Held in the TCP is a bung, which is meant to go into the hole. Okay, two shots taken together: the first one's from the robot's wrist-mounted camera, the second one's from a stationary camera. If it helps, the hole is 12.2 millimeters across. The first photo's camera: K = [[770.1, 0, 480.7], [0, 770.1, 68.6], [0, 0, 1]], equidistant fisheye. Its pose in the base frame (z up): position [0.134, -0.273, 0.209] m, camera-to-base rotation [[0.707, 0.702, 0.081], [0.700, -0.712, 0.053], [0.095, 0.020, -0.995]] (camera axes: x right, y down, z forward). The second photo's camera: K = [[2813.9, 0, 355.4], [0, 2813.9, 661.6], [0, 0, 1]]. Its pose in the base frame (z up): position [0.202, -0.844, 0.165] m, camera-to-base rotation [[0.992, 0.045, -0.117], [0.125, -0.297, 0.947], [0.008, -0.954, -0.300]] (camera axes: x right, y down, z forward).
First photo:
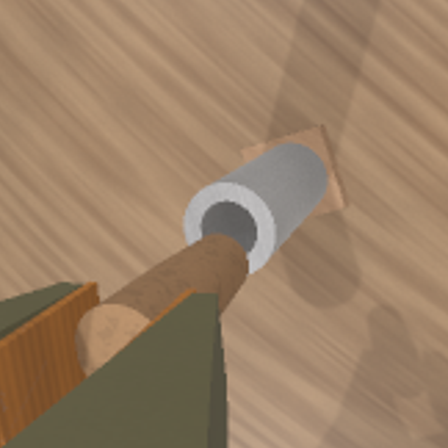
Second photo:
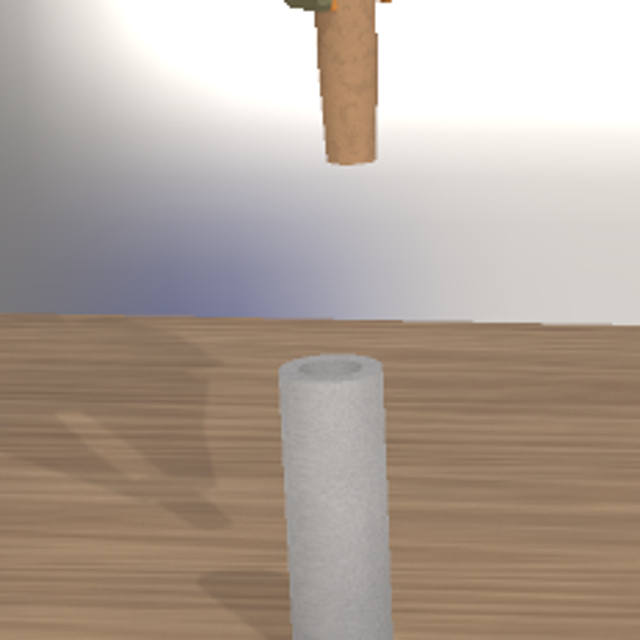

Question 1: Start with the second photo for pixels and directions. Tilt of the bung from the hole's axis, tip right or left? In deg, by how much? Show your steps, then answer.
Tip at (351, 159)
20 mm back along its center line: (347, 52)
If it were straight, that would be at (347, 52)
The difference has a component of 0.0 px right
At about 5.4 px/mm, that's 0.0 / 5.4 = 0.0 mm
Its tail end leans asin(0.0 / 20) = 0° that way
Answer: 0°

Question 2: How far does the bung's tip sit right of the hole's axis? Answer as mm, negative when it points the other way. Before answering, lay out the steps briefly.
Tip at (351, 159), hole at (330, 368)
Gap along the axis ≈ 37.3 mm
Pushed straight in, it lands at (359, 352)
Its miss has a component of 29.9 px right
Scale that way ≈ 5.24 px/mm
Offset = 29.9 / 5.24 = 5.7 mm
Answer: 5.7

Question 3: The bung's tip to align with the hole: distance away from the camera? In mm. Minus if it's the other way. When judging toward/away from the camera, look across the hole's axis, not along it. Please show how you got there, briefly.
The second photo: tip at (351, 159), hole at (330, 368)
The first photo: tip at (219, 263), hole at (228, 230)
Let g be the gap along the axis, d the offset away from the second photo's camera, and s the offset to the right in the second photo
s ≈ 5.7 mm
In the second photo it looks 38.7 mm out along the axis: 0.96 g + 0.26 d = 38.7
In the first photo it looks 4.3 mm out along the axis: 0.39 g - 0.89 d - 0.23 s = 4.3
Solving: g = 37.6 mm, d = 10.2 mm
Answer: -10.2

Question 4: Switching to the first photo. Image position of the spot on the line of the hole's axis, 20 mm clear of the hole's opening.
(195, 257)

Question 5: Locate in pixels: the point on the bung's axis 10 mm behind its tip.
(198, 283)

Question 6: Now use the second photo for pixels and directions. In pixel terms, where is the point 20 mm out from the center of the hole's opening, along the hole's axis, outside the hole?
(325, 264)

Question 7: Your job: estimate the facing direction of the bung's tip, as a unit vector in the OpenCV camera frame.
[0.04, 0.93, 0.36]

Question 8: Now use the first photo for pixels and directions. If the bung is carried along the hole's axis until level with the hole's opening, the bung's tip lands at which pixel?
(278, 209)
